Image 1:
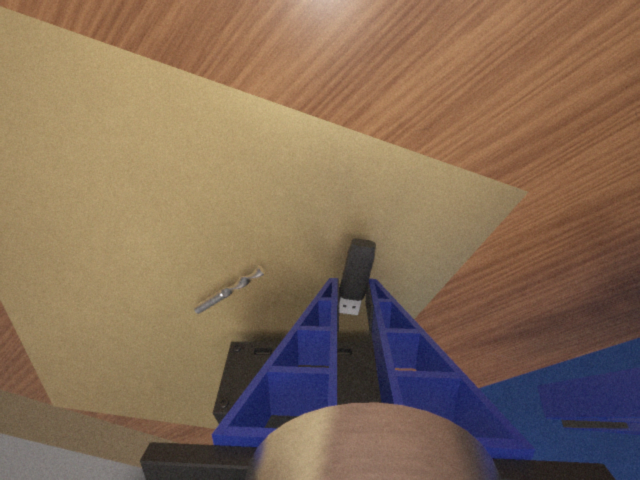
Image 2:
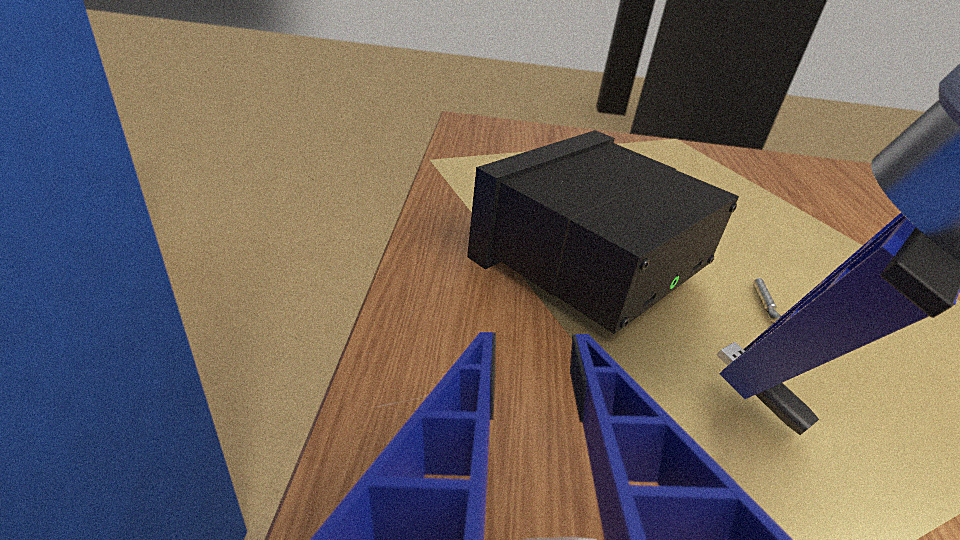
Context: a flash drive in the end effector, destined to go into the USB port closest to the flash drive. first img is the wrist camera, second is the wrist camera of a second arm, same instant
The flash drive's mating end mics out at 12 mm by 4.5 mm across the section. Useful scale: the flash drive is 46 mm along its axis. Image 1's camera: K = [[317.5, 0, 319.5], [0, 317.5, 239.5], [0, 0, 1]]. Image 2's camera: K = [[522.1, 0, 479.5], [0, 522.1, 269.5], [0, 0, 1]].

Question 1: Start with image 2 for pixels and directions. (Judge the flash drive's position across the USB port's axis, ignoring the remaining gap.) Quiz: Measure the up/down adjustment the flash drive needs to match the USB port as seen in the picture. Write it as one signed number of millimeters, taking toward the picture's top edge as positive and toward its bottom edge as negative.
+1 mm
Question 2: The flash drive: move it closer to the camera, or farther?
Farther
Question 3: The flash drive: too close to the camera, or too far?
Too close
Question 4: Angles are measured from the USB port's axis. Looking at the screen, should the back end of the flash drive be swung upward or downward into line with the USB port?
upward
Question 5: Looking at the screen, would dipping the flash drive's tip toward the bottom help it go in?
Yes
